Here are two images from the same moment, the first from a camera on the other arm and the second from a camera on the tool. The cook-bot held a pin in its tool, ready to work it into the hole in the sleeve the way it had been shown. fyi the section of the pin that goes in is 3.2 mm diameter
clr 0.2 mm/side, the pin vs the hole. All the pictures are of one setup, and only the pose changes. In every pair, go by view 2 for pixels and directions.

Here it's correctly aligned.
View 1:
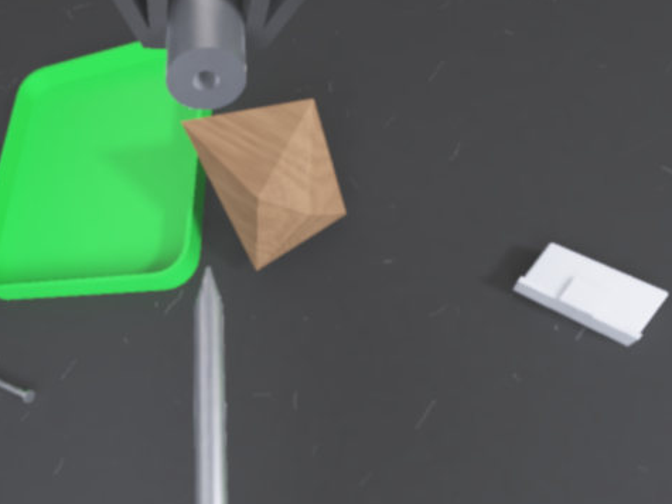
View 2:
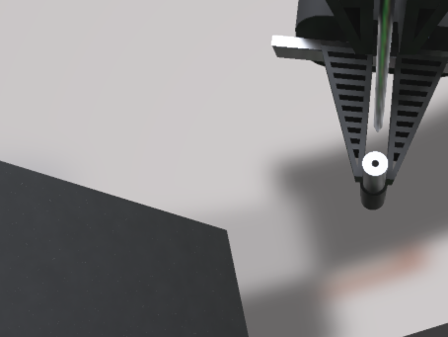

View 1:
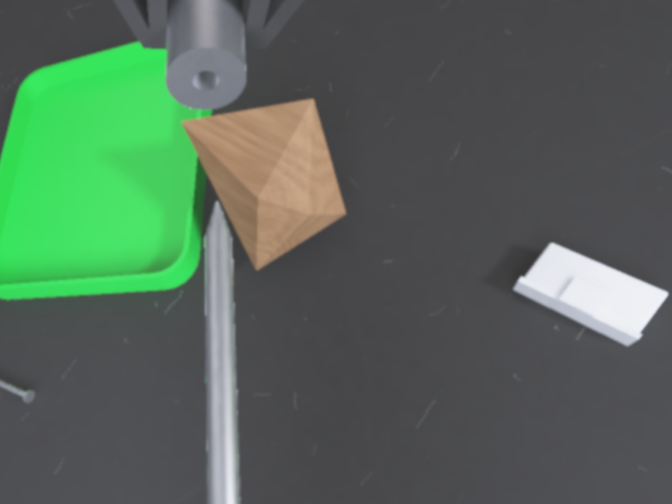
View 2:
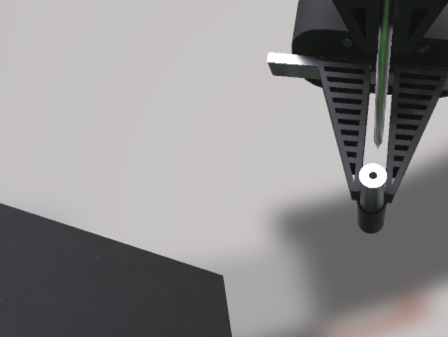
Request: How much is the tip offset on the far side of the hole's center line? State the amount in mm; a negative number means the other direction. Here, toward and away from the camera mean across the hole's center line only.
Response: 0.1

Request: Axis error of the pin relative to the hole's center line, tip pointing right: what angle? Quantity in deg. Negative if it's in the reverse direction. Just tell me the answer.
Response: 0

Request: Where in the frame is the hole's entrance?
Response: (373, 175)

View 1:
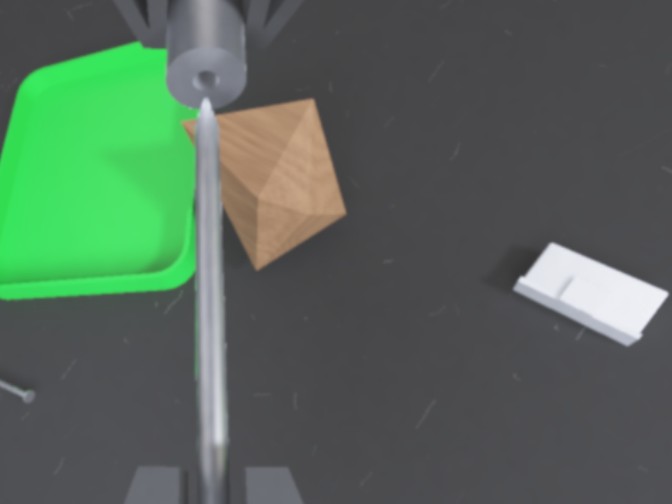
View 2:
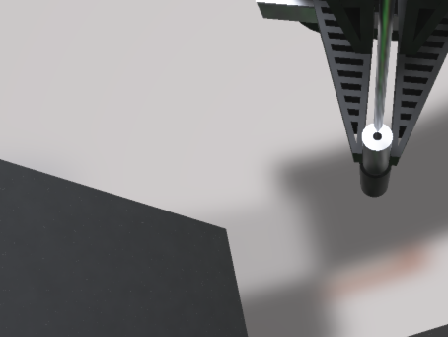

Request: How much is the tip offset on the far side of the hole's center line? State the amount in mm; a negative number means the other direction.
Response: 0.1

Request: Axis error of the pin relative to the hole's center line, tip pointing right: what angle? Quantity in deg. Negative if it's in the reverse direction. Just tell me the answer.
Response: 0

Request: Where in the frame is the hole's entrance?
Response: (377, 136)

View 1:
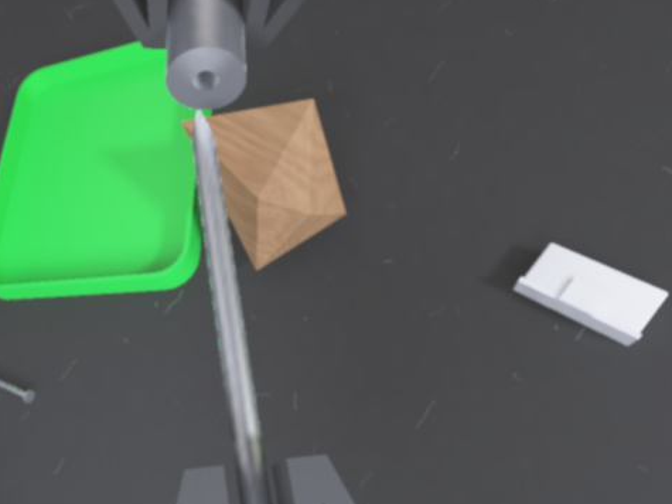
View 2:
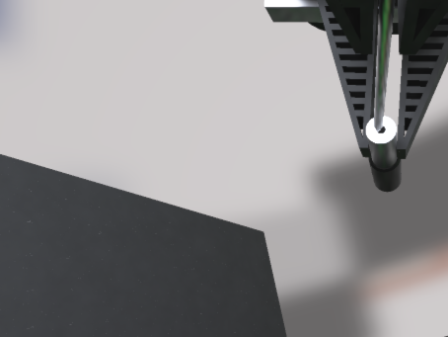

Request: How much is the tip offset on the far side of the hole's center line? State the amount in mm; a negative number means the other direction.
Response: -2.3

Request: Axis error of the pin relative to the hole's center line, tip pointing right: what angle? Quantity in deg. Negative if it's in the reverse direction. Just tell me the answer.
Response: -6

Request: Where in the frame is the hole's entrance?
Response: (381, 129)
